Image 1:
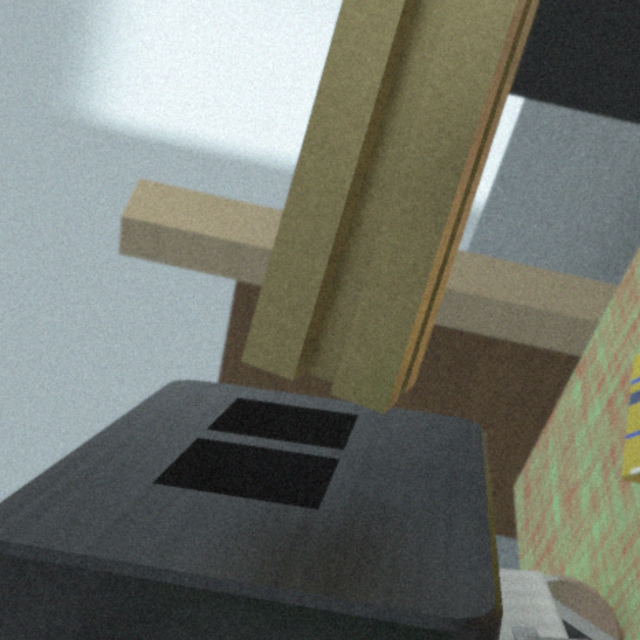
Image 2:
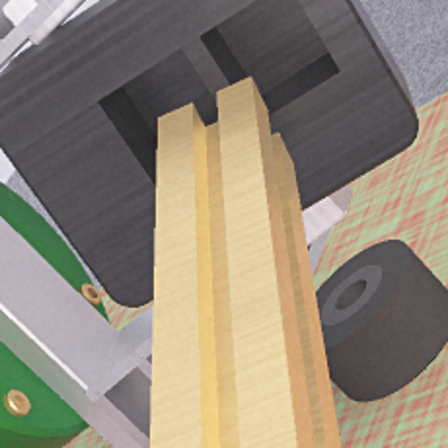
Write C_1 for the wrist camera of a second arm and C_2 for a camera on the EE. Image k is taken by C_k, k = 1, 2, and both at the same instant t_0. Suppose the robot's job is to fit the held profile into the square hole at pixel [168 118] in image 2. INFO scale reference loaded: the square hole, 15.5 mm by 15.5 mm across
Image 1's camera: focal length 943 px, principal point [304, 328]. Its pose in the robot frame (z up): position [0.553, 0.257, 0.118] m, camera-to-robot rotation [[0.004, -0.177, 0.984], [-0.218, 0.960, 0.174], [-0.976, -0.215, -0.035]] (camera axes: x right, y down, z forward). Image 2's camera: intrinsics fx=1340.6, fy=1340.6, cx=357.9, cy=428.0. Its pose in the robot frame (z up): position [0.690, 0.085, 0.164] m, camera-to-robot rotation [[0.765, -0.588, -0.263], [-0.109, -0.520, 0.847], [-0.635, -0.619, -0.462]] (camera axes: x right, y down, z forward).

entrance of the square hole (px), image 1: [252, 470]
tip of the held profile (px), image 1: [332, 373]
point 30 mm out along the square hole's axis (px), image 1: [282, 162]
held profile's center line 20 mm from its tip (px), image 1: [389, 185]
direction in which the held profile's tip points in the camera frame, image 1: [-0.27, 0.94, 0.22]
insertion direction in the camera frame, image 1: [-0.10, 0.98, 0.18]
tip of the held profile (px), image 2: [226, 140]
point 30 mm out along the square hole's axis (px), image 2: [147, 171]
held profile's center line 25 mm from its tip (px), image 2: [232, 217]
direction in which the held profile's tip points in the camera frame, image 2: [-0.11, -0.58, 0.80]
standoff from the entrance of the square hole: 9.1 mm
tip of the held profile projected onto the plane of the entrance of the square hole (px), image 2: [229, 126]
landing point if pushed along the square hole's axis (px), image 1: [322, 457]
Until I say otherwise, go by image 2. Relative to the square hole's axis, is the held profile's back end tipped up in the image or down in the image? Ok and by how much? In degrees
9° down
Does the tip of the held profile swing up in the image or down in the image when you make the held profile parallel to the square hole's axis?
down
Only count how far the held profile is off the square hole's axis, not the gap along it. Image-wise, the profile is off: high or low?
Low
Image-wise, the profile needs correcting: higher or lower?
Higher
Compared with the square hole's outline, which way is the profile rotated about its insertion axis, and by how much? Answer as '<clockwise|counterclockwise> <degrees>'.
clockwise 8
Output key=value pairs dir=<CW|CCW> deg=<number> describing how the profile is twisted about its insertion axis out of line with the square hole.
dir=CW deg=8
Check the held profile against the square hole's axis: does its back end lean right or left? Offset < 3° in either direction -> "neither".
right
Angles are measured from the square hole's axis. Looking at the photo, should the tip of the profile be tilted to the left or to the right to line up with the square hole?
To the right.
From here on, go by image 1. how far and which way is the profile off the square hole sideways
7.0 mm right
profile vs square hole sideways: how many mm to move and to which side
7.0 mm, left
